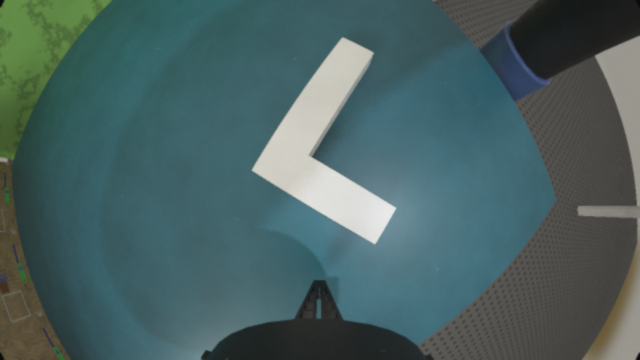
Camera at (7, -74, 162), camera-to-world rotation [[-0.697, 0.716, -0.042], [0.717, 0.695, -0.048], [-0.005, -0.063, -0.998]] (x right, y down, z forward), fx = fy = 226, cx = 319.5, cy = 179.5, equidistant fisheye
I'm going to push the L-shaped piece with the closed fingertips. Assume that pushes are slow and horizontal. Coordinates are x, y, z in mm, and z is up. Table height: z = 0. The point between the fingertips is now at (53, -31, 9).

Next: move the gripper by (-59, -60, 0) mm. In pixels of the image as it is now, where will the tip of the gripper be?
(316, 162)

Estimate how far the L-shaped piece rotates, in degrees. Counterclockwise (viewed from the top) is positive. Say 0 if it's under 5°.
0

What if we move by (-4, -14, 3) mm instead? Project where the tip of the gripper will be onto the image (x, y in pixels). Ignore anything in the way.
(308, 267)

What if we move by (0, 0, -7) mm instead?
(319, 279)

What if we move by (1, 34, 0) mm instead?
(352, 310)

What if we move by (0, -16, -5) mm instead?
(303, 265)

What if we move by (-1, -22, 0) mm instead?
(297, 262)
